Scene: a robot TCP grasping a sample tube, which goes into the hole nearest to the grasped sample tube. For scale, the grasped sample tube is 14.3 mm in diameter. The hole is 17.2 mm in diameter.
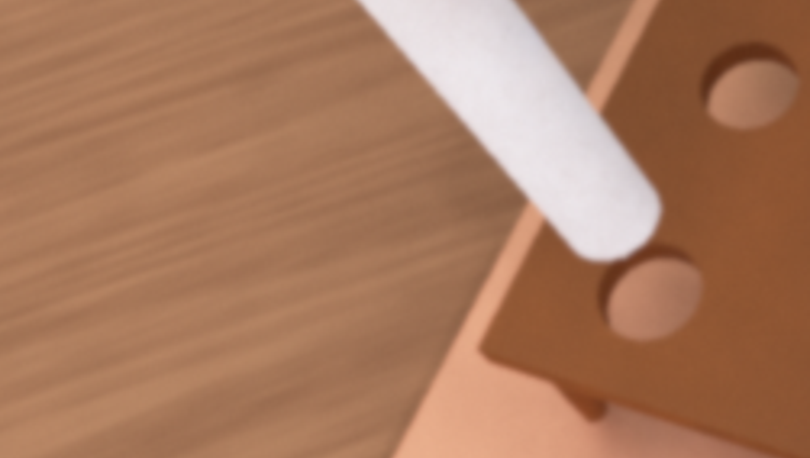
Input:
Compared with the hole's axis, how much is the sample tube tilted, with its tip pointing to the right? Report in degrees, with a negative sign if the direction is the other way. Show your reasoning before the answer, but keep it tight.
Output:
Tip at (616, 221)
50 mm back along its center line: (451, 15)
If it were straight, that would be at (503, 51)
The difference has a component of 62.0 px to the left
At about 8.07 px/mm, that's 62.0 / 8.07 = 7.7 mm
Its back end leans asin(7.7 / 50) = 9° that way, so its tip points to the right
Answer: 9
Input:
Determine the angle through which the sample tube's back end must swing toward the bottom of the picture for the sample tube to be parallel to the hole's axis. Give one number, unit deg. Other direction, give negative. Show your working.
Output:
Tip at (616, 221)
50 mm back along its center line: (451, 15)
If it were straight, that would be at (503, 51)
The difference has a component of 41.1 px toward the top of the picture
At about 7.13 px/mm, that's 41.1 / 7.13 = 5.8 mm
Its back end leans asin(5.8 / 50) = 7° that way, so its tip points toward the bottom of the picture
Answer: 7
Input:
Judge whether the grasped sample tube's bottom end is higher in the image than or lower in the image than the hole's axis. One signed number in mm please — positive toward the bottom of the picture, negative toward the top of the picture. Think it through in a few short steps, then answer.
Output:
Tip at (616, 221), hole at (649, 291)
Gap along the axis ≈ 30.8 mm
Pushed straight in, it lands at (667, 299)
Its miss has a component of 8.1 px toward the bottom of the picture
Scale that way ≈ 5.67 px/mm
Offset = 8.1 / 5.67 = 1.4 mm
Answer: 1.4
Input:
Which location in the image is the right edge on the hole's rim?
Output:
(701, 290)
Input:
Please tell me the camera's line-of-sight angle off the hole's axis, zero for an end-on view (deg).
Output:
27
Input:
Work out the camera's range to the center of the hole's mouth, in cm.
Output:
29.2 cm
